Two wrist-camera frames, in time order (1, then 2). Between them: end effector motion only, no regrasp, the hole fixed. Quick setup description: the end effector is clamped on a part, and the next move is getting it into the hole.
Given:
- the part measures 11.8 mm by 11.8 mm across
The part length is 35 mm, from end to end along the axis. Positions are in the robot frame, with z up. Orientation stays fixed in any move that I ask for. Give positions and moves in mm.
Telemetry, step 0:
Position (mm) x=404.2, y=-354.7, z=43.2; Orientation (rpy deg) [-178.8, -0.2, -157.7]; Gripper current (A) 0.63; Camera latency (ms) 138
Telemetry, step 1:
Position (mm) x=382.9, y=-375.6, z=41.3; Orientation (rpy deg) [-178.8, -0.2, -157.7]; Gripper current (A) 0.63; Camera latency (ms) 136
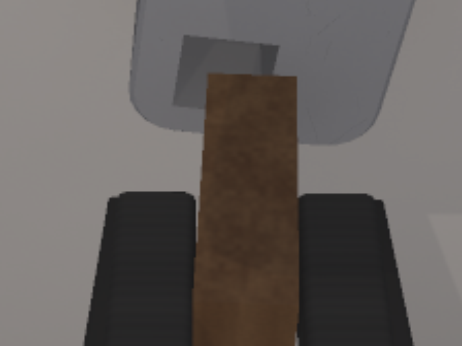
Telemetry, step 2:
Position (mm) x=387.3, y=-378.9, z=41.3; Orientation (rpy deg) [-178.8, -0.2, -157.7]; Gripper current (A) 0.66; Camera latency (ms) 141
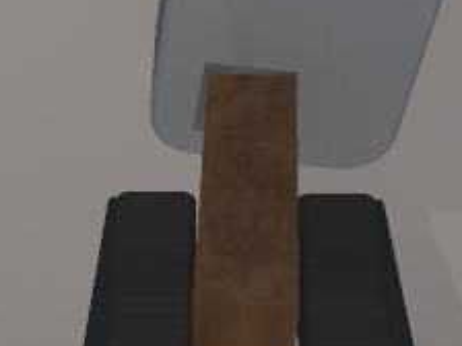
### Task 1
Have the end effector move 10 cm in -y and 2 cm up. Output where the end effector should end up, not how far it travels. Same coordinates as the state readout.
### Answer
x=387.3, y=-478.9, z=61.3
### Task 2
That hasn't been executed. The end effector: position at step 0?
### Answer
x=404.2, y=-354.7, z=43.2
